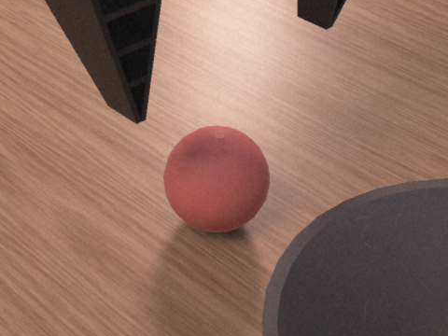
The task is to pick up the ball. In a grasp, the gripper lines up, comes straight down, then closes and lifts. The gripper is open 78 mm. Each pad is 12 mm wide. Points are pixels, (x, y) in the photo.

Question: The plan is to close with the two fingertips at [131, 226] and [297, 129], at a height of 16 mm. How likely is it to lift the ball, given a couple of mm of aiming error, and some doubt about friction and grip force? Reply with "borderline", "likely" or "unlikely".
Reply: likely
